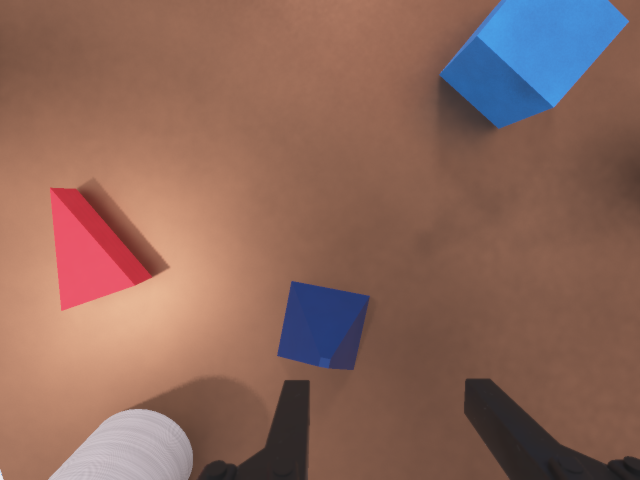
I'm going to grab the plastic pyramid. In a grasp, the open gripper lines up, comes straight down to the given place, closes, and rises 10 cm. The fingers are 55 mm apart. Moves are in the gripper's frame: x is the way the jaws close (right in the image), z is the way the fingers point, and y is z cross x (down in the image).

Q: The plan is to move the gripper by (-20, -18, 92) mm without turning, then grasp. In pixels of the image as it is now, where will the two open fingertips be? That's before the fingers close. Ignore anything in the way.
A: (281, 284) and (370, 284)

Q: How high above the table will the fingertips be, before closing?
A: 32 mm

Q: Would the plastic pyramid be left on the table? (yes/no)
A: yes
